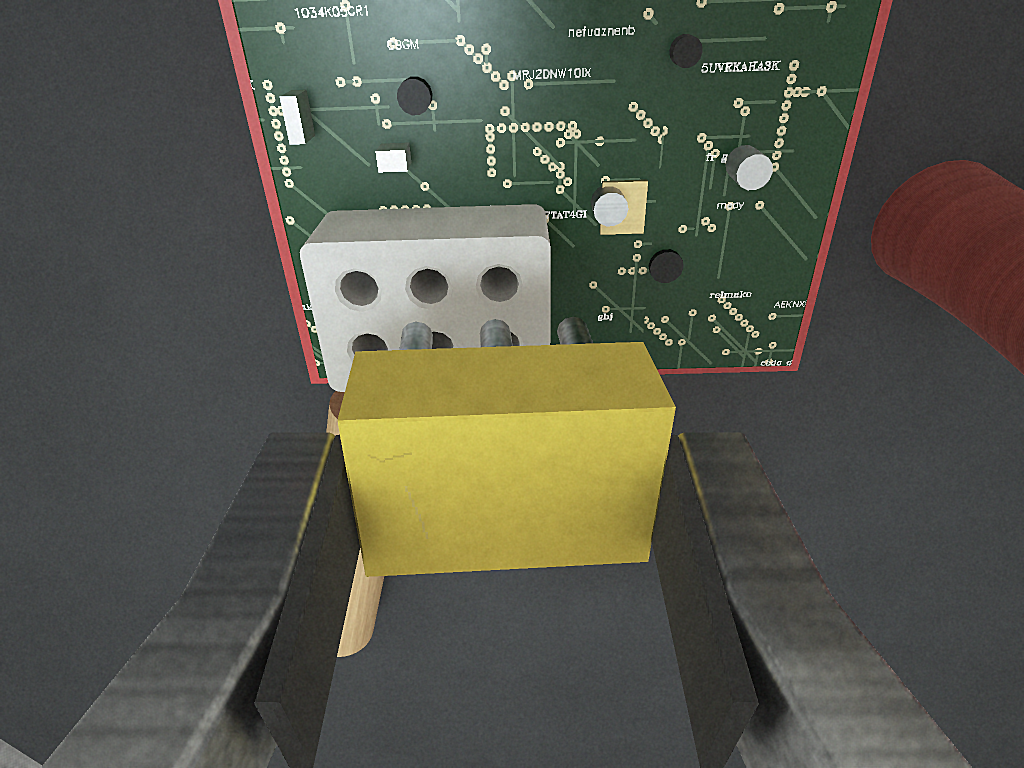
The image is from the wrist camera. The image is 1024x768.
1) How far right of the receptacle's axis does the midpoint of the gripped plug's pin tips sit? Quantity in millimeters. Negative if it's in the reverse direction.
11.4

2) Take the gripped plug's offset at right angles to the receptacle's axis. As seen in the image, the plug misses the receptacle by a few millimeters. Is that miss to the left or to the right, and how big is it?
To the right, 11.4 mm

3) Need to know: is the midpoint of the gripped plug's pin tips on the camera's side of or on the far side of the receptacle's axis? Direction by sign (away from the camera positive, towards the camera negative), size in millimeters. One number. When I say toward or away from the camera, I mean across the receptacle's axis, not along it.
0.0

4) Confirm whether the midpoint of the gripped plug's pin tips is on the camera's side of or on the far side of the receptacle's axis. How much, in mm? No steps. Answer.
0.0 mm

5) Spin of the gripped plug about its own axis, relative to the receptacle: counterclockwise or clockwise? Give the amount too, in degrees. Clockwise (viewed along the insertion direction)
Clockwise, 2°

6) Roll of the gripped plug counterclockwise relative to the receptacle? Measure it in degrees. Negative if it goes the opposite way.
-2

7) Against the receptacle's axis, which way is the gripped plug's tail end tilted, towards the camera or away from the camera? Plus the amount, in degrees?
Towards, 1°

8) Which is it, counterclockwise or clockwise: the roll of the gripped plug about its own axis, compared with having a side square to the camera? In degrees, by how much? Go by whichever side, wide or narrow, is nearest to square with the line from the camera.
Clockwise, 4°
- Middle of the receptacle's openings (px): (432, 319)
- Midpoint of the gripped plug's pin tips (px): (495, 365)
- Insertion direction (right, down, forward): [0.00, -0.55, 0.84]
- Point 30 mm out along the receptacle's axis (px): (409, 423)
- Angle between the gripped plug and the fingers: 7°
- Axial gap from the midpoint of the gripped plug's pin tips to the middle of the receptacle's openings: 12.5 mm
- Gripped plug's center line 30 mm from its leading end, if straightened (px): (491, 497)
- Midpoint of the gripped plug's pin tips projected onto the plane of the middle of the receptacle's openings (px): (496, 328)
